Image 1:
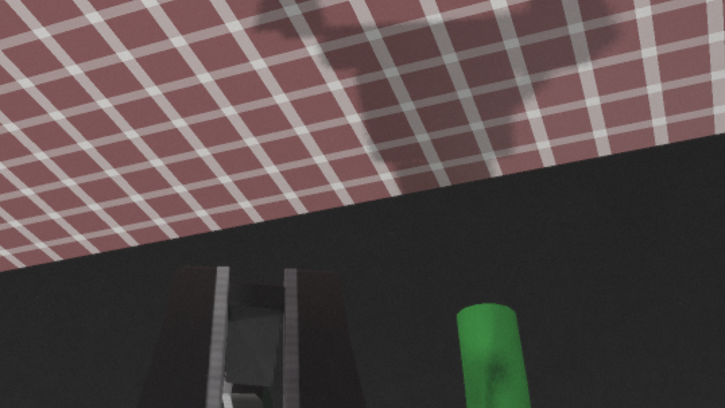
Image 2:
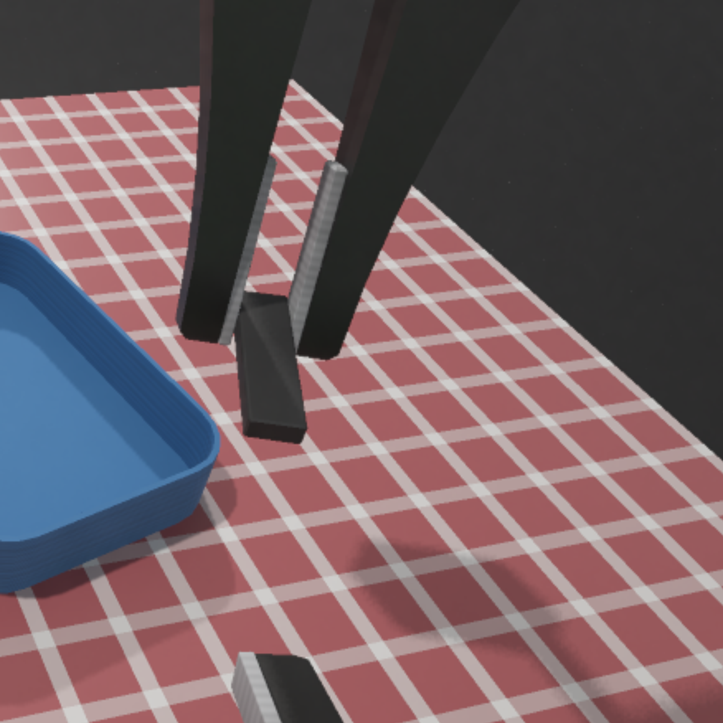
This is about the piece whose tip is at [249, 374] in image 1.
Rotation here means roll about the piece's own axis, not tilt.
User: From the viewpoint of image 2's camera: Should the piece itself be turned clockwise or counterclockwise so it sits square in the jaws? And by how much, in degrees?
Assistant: Clockwise, 3°
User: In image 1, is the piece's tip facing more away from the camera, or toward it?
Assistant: Away
